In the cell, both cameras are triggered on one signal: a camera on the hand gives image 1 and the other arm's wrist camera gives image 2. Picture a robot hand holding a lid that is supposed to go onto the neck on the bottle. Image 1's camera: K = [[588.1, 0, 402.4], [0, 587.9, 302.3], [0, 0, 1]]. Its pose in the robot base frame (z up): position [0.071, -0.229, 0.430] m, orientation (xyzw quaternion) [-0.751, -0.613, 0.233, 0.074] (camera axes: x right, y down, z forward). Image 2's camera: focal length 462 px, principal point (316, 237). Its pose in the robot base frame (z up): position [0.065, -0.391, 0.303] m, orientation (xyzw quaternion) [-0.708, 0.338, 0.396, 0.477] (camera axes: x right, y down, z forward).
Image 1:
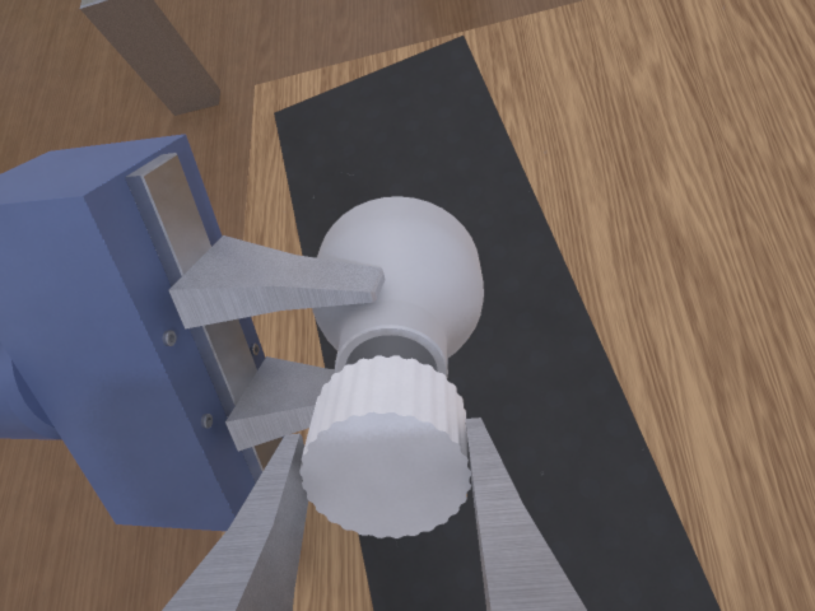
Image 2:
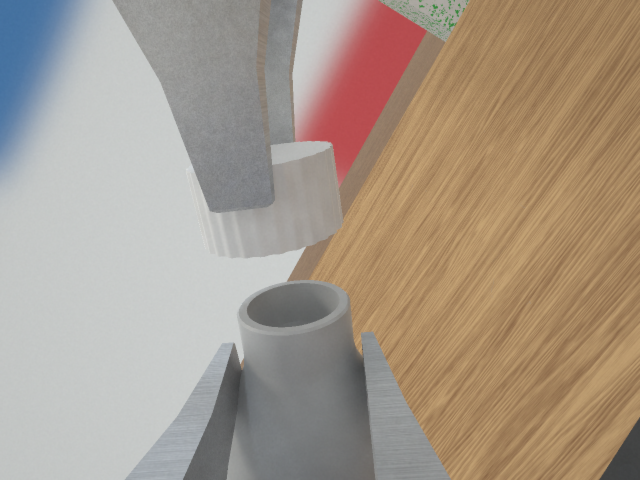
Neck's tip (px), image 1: (391, 373)
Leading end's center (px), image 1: (390, 418)
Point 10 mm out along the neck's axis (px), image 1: (389, 395)
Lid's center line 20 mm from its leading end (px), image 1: (385, 474)
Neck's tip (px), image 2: (293, 303)
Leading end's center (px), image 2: (274, 231)
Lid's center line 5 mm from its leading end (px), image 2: (271, 214)
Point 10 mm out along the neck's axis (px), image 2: (289, 272)
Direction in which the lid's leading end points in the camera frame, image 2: [0.15, 0.93, 0.32]
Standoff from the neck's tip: 22.4 mm
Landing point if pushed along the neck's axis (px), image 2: (284, 302)
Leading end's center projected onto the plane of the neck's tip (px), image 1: (393, 365)

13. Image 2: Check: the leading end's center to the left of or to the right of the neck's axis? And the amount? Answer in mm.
Left, 2.5 mm

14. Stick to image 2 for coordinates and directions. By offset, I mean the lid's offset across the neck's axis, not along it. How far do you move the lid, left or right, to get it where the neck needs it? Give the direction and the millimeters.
2.5 mm right

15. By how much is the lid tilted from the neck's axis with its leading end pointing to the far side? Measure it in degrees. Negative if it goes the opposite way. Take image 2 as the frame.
0

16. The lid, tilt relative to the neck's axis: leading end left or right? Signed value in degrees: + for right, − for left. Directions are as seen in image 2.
+3

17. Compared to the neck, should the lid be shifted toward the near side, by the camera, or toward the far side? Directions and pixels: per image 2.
Toward the near side, 1.6 mm.

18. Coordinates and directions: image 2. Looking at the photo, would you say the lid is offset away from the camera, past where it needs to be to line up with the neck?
Yes

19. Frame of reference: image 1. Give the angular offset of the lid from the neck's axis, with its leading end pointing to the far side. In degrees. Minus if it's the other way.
+3

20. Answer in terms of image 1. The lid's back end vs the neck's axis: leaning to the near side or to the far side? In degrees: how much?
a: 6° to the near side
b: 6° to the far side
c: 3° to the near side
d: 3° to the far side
c
